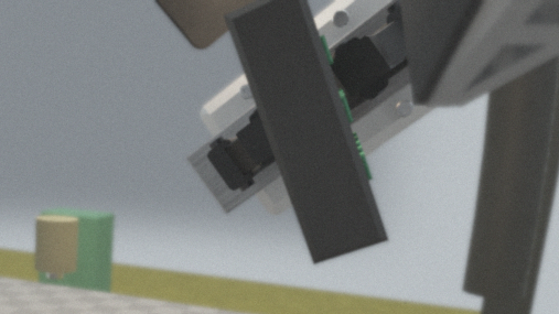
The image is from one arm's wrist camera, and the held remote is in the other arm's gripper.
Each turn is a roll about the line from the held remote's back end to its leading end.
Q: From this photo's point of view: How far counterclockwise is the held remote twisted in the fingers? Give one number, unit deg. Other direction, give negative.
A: -15.3

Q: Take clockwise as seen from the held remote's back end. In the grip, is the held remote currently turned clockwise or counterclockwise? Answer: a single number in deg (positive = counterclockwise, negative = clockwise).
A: 15.3
